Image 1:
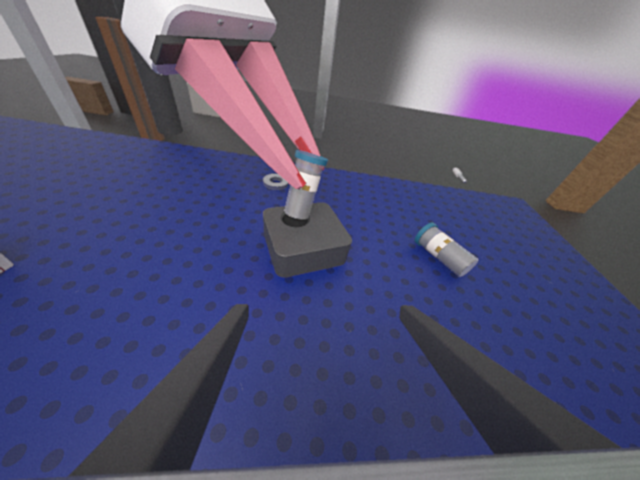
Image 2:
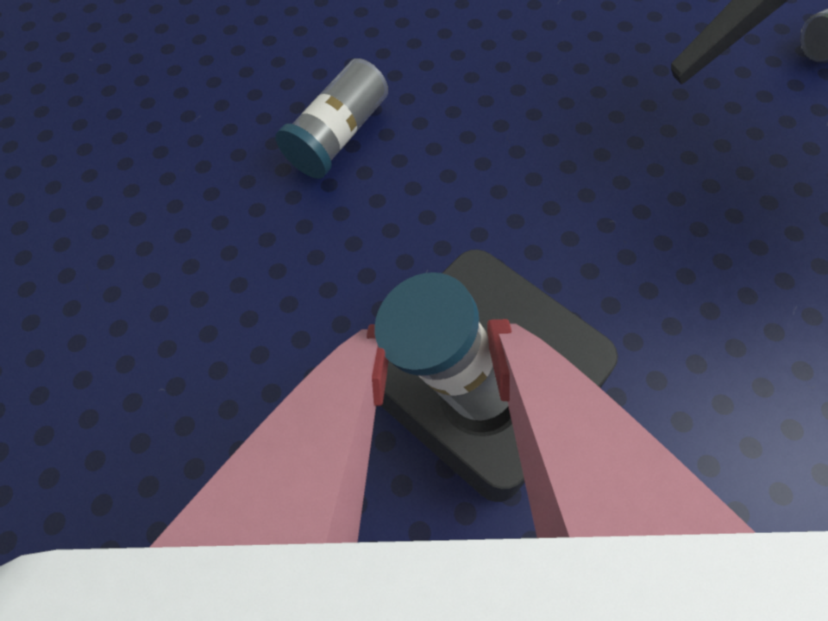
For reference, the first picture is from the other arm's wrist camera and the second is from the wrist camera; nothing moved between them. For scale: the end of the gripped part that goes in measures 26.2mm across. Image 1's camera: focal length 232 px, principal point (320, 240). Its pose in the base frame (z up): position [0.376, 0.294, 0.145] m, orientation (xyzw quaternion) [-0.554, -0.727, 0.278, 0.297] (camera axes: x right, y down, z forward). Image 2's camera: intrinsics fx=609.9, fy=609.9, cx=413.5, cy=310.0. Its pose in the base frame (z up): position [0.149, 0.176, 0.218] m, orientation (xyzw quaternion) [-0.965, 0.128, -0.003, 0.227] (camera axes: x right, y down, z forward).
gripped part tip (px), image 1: (296, 214)
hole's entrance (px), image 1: (295, 217)
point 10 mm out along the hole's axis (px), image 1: (295, 210)
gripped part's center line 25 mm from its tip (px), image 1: (302, 192)
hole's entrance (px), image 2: (480, 395)
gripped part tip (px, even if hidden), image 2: (482, 387)
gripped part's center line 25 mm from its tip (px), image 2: (461, 363)
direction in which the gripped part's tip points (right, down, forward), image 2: [0.37, 0.43, 0.82]
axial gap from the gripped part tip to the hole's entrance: 5.4 mm
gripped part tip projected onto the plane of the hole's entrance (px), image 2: (481, 391)
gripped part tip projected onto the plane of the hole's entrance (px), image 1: (296, 218)

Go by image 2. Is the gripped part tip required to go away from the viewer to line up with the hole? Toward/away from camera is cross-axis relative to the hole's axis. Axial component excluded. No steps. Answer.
no

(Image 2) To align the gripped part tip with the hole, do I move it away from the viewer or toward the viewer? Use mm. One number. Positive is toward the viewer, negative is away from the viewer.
1.4

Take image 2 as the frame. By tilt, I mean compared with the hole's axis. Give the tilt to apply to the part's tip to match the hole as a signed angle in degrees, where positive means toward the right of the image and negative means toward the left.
-18.9°
